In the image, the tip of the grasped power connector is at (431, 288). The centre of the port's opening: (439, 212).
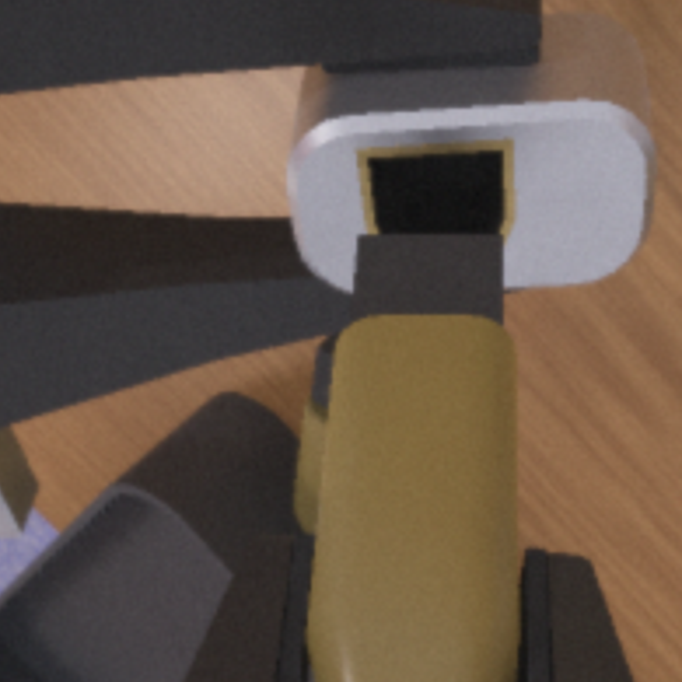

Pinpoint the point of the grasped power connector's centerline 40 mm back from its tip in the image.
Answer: (416, 611)
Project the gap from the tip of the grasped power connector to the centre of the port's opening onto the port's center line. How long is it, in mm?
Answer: 16.5 mm
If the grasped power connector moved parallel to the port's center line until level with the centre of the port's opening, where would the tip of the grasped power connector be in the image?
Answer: (436, 191)
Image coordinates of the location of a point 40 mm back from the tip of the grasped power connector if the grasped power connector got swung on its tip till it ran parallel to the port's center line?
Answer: (417, 594)
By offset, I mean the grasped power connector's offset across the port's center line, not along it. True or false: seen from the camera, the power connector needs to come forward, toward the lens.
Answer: False
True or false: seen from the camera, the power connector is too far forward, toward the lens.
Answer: True
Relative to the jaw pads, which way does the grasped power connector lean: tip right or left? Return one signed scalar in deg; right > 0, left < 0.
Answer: 0
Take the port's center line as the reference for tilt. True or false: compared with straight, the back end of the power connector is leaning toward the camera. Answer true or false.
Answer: false
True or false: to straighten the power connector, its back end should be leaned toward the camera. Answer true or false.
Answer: true
